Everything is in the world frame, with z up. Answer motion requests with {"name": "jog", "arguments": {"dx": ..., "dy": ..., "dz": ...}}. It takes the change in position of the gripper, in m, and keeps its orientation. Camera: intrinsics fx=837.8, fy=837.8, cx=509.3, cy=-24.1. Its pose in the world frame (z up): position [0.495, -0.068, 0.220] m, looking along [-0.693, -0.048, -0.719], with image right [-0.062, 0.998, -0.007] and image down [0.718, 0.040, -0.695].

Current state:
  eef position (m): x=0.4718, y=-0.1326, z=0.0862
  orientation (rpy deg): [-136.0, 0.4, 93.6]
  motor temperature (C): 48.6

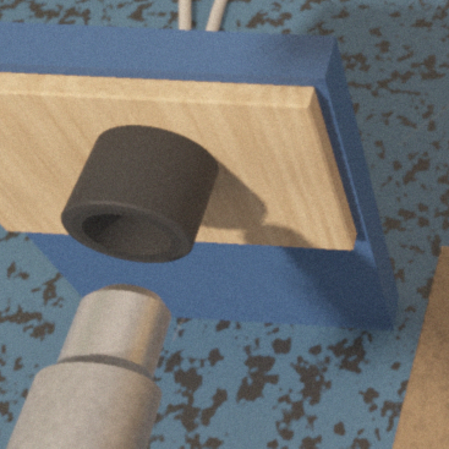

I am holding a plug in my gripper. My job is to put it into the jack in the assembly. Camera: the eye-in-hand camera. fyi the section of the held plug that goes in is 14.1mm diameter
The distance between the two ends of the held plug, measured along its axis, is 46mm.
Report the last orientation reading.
[-136.0, 0.4, 93.6]
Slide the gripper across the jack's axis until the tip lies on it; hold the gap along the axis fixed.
{"name": "jog", "arguments": {"dx": 0.0000, "dy": -0.0044, "dz": 0.0008}}
